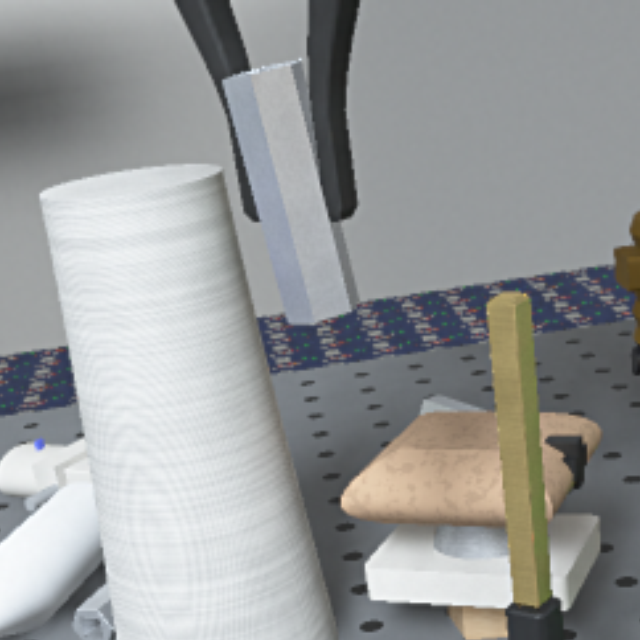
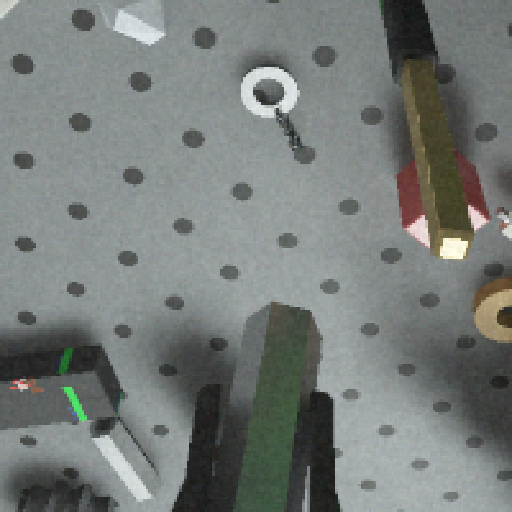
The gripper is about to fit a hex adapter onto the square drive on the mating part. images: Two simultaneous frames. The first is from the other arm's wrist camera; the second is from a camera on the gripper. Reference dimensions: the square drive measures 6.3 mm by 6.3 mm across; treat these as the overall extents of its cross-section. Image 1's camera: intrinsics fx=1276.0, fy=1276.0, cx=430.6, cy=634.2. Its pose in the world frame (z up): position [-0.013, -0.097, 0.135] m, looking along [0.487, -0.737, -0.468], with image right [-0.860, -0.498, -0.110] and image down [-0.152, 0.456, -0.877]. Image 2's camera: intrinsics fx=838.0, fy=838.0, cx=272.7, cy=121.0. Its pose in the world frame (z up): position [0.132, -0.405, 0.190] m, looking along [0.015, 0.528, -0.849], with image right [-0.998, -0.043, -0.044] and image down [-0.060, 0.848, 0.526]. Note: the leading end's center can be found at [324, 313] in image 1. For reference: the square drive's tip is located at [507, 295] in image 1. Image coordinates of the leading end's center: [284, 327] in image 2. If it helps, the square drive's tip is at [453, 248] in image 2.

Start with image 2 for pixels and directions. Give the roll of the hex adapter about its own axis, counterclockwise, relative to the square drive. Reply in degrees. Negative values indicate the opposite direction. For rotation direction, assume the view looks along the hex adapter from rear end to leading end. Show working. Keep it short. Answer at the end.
Across its leading end, its midline runs from [248, 318] to [319, 335]
Matched to the square drive, that would run from [248, 320] to [320, 333]
So it's rolled about 6° clockwise
=> -6
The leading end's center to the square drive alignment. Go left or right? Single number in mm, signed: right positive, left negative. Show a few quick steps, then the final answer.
Leading end at [284, 327], square drive at [453, 248]
Gap along the axis ≈ 1.3 mm
Pushed straight on, it lands at [284, 322]
Its miss has a component of 173.9 px left
Scale that way ≈ 5.59 px/mm
Offset = 173.9 / 5.59 = 31.1 mm
=> 31.1
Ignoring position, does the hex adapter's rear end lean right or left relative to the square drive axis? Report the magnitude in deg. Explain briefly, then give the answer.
Leading end at [284, 327]
30 mm back along its center line: [260, 474]
If it were straight, that would be at [278, 469]
The difference has a component of 18.3 px left
At about 6.4 px/mm, that's 18.3 / 6.4 = 2.9 mm
Its rear end leans asin(2.9 / 30) = 6° that way, so its leading end points right
=> Left, 6°
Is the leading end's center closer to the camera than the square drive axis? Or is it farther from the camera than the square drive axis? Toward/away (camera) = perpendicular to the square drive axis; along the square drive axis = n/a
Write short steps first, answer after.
Image 2: leading end at [284, 327], square drive at [453, 248]
Image 1: leading end at [324, 313], square drive at [507, 295]
Let g be the gap along the axis, d the offset away from image 2's camera, and s the offset to the right in image 2
s ≈ -31.1 mm
In image 2 it looks 8.7 mm out along the axis: 0.66 g + 0.74 d + 0.12 s = 8.7
In image 1 it looks 0.2 mm out along the axis: 0.97 g - 0.22 d - 0.08 s = 0.2
Solving: g = 1.2 mm, d = 15.7 mm
=> Farther
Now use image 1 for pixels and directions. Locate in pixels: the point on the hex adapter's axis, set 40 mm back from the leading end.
[266, 87]
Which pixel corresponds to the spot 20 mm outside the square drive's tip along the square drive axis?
[498, 184]
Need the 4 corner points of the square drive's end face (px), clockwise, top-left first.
[489, 298], [503, 291], [526, 292], [512, 299]
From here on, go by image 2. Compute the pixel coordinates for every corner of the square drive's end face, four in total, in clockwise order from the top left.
[442, 235], [472, 238], [465, 261], [435, 258]
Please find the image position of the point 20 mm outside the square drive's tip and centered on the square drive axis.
[472, 334]
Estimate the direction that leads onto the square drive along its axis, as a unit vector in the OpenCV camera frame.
[0.04, -0.53, 0.85]
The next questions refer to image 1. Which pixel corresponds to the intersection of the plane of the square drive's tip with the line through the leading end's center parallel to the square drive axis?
[325, 319]
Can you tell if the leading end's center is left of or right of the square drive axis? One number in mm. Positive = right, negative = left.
-34.7
